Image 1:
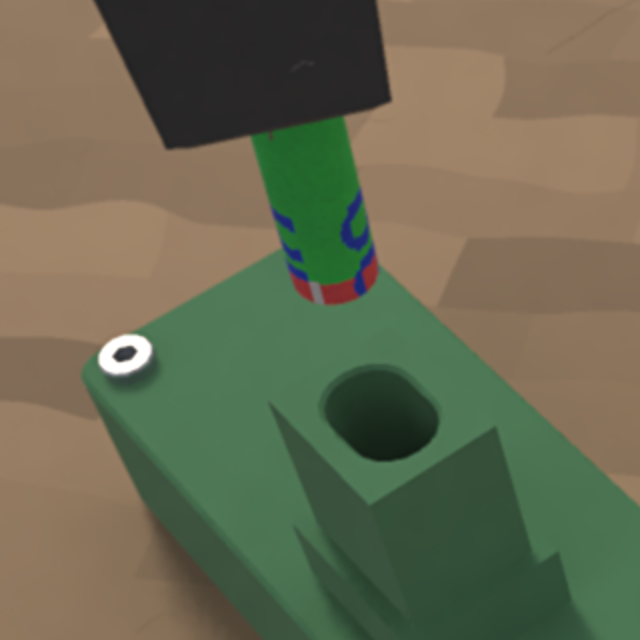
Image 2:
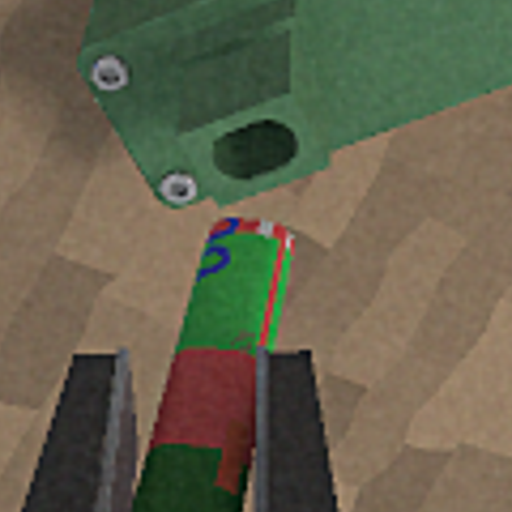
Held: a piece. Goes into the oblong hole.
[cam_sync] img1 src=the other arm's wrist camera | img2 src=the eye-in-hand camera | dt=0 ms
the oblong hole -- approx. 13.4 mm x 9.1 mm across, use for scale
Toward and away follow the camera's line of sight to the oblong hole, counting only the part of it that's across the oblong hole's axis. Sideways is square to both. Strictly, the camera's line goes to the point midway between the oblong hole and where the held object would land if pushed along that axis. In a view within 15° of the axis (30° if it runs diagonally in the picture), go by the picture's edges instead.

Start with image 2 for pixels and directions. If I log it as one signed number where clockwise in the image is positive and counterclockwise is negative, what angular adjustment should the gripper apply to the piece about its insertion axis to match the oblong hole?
-24°

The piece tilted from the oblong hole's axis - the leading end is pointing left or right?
Right

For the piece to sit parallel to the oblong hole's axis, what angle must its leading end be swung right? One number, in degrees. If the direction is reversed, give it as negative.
-7

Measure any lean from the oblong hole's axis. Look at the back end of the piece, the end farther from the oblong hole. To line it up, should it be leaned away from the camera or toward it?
Toward it

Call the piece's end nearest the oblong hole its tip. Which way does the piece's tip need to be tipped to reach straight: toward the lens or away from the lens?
Away from the lens, by 4°.

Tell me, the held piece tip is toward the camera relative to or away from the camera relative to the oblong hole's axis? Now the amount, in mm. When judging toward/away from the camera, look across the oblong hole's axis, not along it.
0.5 mm away
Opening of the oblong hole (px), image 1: (380, 412)
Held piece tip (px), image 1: (331, 255)
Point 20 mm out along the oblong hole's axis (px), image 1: (329, 266)
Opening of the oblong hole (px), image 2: (253, 152)
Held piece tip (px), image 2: (250, 239)
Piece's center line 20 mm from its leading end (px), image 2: (226, 343)
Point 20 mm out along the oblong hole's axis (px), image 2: (250, 231)
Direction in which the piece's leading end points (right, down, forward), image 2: [0.15, -0.54, 0.83]
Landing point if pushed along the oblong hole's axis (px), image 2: (254, 154)
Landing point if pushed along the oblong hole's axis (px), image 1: (385, 410)

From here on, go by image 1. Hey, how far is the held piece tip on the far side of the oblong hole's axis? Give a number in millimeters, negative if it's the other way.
0.0
